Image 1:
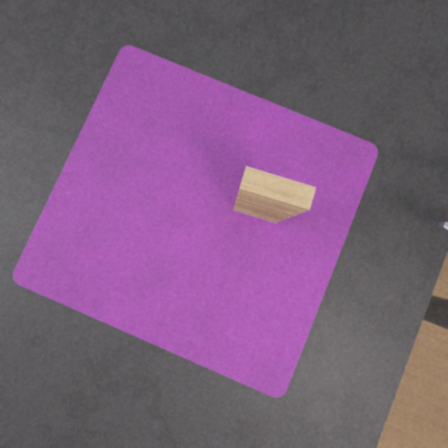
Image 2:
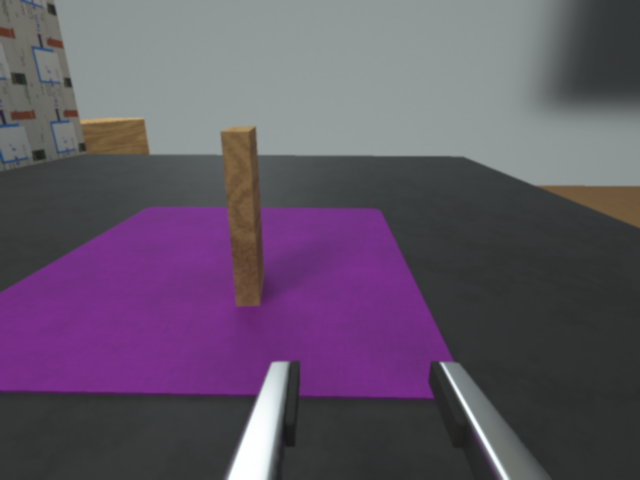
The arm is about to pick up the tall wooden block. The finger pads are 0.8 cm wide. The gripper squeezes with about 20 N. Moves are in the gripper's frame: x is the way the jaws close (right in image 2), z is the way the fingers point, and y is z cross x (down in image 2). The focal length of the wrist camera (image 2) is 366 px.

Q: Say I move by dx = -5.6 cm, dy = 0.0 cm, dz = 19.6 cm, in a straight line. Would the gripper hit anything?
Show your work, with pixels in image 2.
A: Path of the gripper's tip: (364, 370) to (265, 199)
Height above the table: 5.7 cm to 5.7 cm
After 13.6 cm, a finger hits the tall wooden block at (240, 229).
Answer: Yes

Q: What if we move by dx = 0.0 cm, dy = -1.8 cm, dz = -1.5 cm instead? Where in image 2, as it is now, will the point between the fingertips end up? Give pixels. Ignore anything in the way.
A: (375, 352)

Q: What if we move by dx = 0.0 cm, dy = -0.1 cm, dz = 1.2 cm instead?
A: (360, 343)
